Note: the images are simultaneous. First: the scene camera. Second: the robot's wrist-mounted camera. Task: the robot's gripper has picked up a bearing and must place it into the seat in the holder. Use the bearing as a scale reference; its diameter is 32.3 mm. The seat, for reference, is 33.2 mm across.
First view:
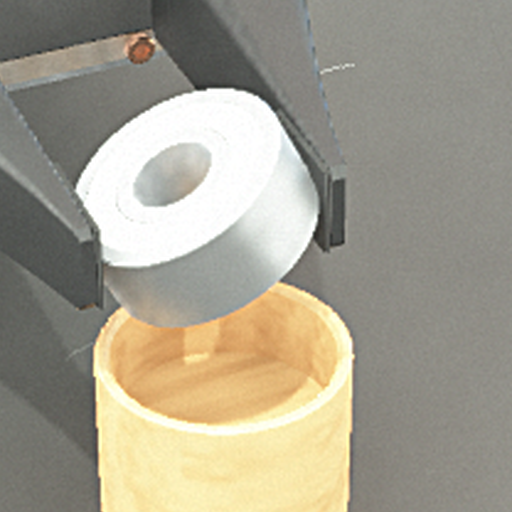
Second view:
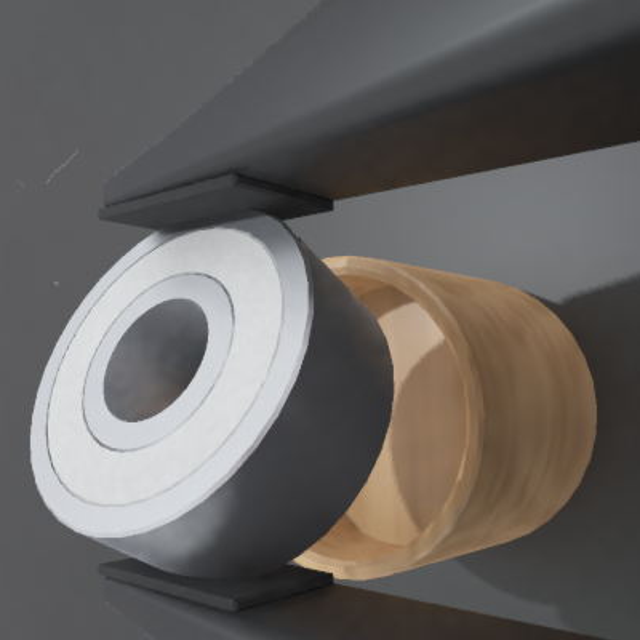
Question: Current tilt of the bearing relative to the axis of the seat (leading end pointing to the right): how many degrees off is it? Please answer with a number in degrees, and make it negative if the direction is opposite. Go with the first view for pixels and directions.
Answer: 25
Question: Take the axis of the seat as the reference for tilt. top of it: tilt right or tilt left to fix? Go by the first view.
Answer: right
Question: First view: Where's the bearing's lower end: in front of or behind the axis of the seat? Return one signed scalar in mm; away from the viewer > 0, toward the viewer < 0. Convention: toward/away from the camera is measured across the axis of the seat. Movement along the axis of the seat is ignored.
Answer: 2.7
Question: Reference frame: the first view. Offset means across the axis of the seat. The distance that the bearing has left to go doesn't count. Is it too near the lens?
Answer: No
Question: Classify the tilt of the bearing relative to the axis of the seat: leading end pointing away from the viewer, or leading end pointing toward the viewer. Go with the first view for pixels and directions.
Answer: away
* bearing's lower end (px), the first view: (214, 238)
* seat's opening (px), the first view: (223, 349)
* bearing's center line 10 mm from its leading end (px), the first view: (182, 191)
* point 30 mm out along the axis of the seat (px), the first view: (222, 175)
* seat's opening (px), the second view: (330, 417)
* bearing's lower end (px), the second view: (243, 421)
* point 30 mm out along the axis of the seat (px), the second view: (124, 425)
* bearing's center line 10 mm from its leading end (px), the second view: (178, 375)
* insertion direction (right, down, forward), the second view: [0.73, 0.00, 0.68]
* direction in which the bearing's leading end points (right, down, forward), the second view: [0.63, 0.44, 0.64]
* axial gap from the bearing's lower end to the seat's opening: 17.6 mm
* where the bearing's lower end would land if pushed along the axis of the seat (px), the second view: (351, 417)
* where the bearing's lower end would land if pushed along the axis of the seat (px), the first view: (215, 338)
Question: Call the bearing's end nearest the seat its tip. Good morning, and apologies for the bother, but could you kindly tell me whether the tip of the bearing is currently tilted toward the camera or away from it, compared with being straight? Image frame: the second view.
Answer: Away
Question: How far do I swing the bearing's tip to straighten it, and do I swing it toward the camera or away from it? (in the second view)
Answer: 5°, toward the camera
